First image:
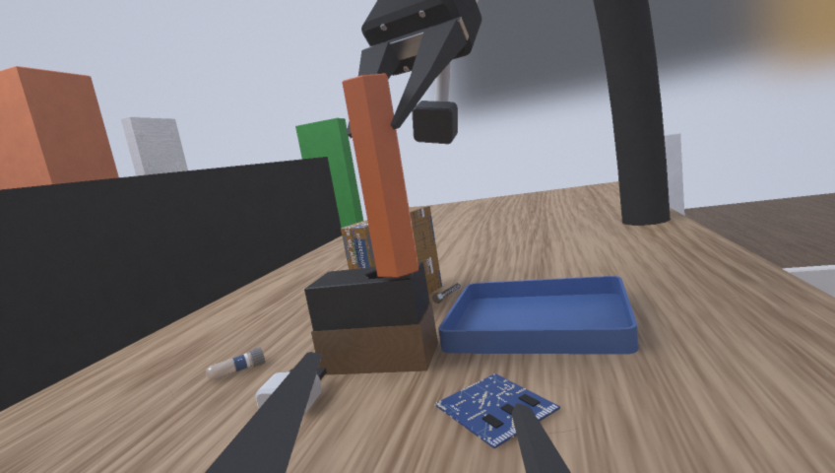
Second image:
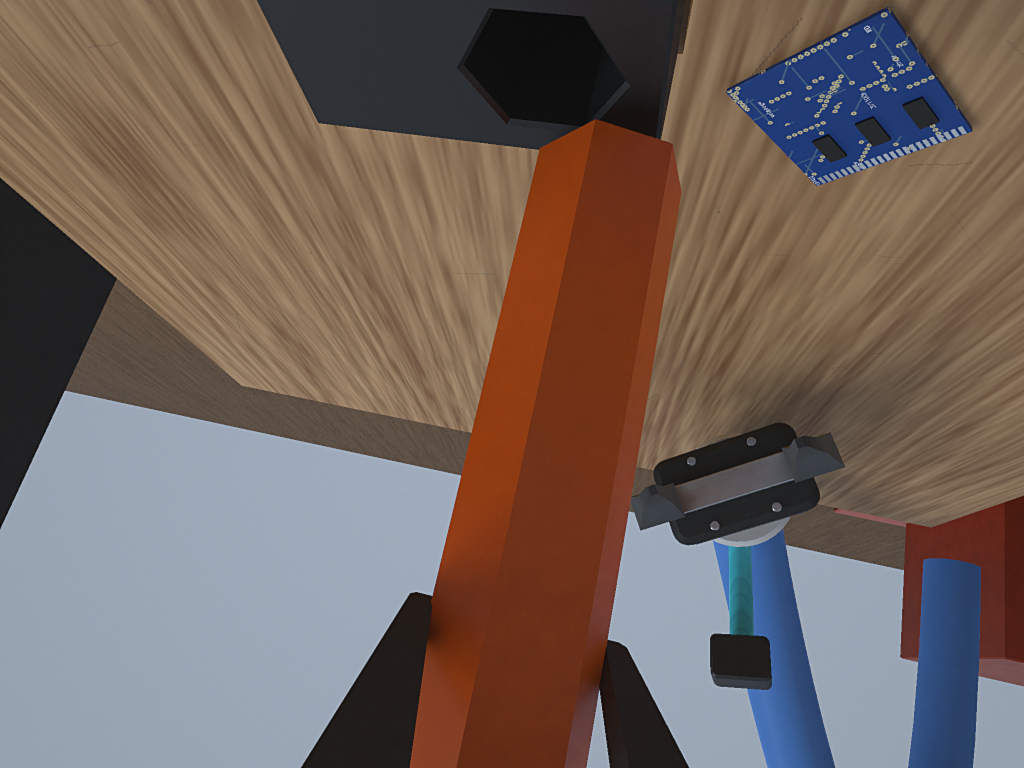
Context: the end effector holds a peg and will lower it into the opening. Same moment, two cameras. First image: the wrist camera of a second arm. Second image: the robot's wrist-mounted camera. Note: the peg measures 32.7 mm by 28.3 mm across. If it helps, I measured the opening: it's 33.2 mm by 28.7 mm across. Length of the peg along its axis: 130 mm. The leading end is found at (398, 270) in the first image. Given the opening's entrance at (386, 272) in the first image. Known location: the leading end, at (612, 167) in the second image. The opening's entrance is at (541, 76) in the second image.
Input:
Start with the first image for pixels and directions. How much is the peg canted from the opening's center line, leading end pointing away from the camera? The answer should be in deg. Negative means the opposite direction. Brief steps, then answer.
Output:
If it were straight, the peg would be seen about 76° from end-on
It's seen about 74° from end-on
Its back end leans 76 - 74 = 2° nearer to the camera, so its leading end points further from the camera
Answer: 2
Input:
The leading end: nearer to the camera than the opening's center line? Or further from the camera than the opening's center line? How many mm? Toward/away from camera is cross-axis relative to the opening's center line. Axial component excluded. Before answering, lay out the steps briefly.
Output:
The first image: leading end at (398, 270), opening at (386, 272)
The second image: leading end at (612, 167), opening at (541, 76)
Let g be the gap along the axis, d the offset away from the first image's camera, and s the offset to the right in the first image
s ≈ 8.9 mm
In the first image it looks -0.7 mm out along the axis: 0.97 g + 0.25 d = -0.7
In the second image it looks 13.3 mm out along the axis: 0.74 g - 0.56 d - 0.37 s = 13.3
Solving: g = 5.2 mm, d = -22.8 mm
Answer: 22.8 mm nearer
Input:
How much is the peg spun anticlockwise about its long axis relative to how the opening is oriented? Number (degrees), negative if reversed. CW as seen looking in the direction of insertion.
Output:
-18
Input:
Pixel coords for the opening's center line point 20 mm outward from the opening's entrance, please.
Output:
(381, 246)
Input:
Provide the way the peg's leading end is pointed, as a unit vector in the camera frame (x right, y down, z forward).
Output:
[0.16, 0.96, 0.21]
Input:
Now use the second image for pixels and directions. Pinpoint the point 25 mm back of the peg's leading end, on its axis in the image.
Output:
(591, 268)
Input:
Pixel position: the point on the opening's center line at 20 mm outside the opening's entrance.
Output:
(519, 158)
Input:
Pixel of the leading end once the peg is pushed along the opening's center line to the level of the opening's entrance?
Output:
(616, 148)
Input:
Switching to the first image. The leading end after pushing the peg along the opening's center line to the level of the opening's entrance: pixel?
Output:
(399, 277)
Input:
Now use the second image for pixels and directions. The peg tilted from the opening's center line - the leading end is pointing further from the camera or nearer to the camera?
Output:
nearer
